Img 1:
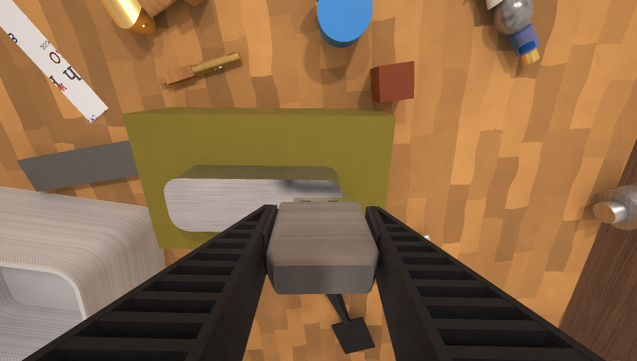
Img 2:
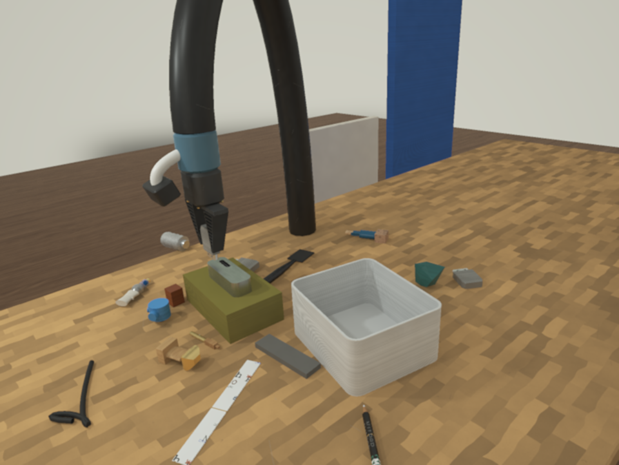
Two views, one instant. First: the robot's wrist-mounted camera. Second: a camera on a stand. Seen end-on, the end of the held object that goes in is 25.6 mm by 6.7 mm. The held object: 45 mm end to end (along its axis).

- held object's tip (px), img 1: [319, 204]
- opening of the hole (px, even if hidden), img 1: [294, 215]
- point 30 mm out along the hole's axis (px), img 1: [285, 255]
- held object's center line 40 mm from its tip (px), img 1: [322, 266]
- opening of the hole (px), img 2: [224, 263]
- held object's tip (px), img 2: [212, 257]
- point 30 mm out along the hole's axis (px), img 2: [222, 243]
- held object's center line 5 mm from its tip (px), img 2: [212, 254]
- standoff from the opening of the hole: 8.9 mm
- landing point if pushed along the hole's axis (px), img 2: [213, 262]
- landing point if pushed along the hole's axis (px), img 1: [319, 195]

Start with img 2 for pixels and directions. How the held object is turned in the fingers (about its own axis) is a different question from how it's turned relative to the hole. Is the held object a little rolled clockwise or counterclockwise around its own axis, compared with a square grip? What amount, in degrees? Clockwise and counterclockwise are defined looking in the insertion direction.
0°

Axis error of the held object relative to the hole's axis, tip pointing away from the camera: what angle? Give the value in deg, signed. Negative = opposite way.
-2

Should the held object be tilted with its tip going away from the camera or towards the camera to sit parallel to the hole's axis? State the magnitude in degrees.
away, 2°

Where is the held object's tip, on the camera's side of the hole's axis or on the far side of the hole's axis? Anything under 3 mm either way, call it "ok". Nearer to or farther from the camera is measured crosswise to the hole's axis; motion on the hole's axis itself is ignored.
far side

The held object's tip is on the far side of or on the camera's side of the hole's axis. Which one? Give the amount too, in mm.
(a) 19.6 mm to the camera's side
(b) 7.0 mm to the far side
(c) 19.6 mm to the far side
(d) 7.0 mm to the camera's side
b
